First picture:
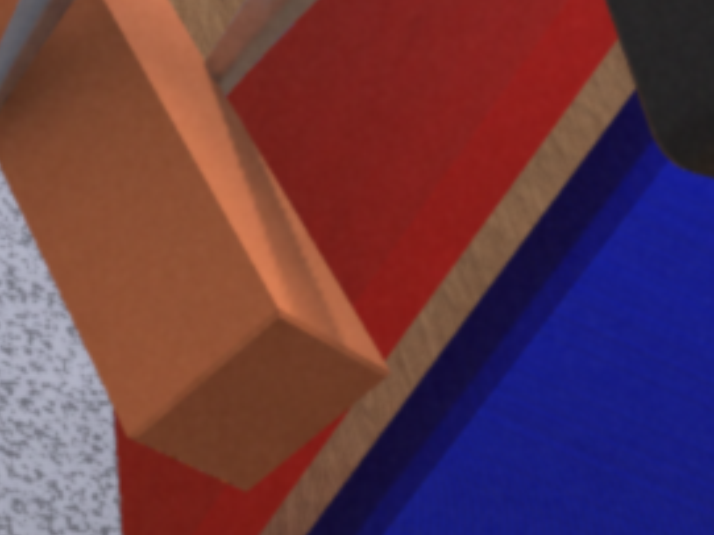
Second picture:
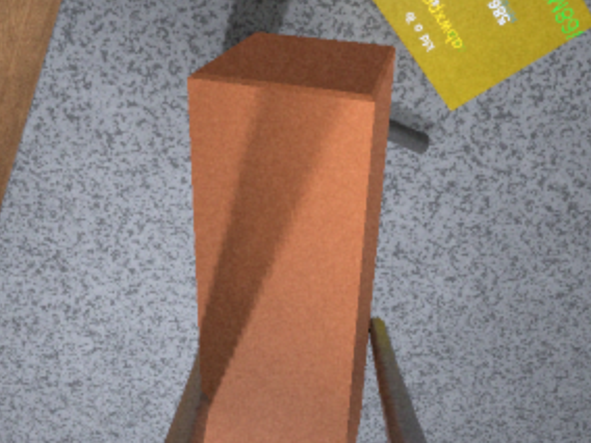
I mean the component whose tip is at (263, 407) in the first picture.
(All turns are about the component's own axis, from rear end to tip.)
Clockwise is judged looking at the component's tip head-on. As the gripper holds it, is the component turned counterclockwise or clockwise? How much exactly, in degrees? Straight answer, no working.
clockwise, 16.5°

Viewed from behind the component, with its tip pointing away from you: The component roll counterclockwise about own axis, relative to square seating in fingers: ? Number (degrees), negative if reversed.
16.5

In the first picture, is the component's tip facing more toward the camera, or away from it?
toward
